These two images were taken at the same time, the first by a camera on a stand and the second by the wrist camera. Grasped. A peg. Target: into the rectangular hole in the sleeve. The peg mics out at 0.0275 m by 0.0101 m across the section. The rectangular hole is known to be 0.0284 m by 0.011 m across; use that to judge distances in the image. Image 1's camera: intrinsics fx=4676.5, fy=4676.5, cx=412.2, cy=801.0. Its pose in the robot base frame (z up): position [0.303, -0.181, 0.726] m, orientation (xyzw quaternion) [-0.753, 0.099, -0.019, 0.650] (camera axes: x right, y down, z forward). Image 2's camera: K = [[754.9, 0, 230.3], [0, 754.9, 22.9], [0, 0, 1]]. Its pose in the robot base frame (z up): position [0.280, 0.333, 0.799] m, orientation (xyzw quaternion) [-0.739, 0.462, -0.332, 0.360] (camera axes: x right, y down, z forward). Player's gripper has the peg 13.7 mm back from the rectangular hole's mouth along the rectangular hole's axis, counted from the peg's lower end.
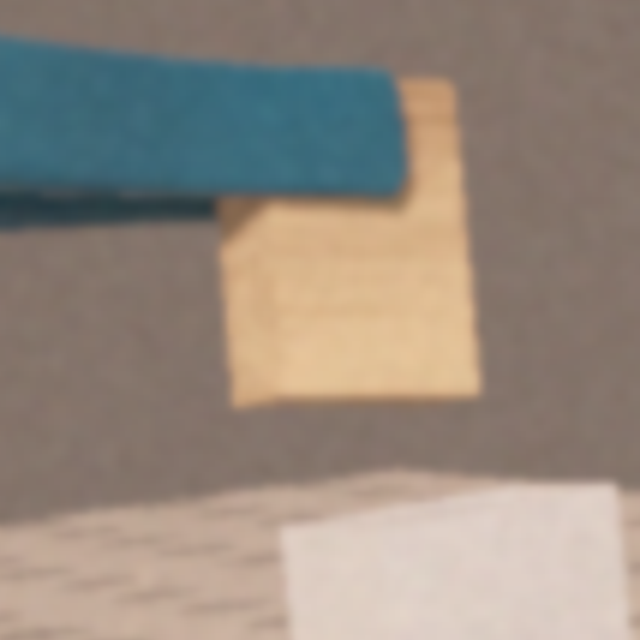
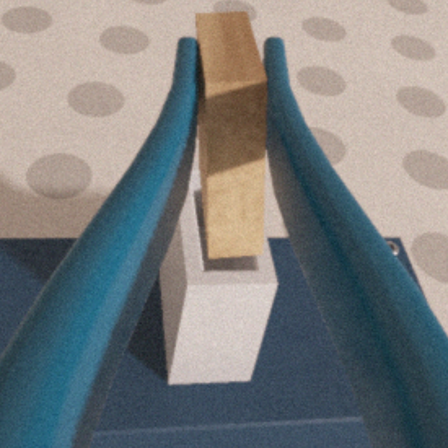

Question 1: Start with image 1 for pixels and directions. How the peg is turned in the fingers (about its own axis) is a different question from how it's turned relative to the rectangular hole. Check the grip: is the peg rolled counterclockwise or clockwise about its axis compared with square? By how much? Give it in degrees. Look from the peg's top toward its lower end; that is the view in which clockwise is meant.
5.8 deg counterclockwise
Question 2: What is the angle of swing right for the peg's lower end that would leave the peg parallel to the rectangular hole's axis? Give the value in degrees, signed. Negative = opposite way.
1.0
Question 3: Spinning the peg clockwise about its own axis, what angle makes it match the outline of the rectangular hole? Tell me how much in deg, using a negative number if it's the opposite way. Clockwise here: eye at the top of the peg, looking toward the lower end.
-3.1
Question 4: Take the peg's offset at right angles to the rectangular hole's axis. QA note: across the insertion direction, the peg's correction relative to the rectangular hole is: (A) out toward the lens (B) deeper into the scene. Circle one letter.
B
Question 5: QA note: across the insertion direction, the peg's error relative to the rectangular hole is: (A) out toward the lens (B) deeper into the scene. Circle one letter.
A
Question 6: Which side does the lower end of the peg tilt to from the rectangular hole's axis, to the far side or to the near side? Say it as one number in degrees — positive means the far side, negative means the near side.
-11.1
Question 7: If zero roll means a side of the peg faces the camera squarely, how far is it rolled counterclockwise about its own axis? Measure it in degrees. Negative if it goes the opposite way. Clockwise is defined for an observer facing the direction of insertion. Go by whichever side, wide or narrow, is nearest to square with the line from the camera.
35.2
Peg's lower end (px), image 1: (357, 401)
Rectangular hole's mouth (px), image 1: (449, 506)
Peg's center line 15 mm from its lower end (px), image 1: (347, 273)
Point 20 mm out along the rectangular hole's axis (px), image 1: (432, 336)
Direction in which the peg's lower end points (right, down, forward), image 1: [0.08, 1.00, -0.04]
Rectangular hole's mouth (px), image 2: (221, 217)
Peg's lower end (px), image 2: (228, 208)
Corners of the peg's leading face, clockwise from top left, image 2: (198, 168), (245, 165), (263, 254), (208, 258)
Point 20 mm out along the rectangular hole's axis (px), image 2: (235, 149)
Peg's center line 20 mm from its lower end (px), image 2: (228, 123)
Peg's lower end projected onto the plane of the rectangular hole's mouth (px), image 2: (218, 254)
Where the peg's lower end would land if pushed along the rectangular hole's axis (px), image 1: (369, 518)
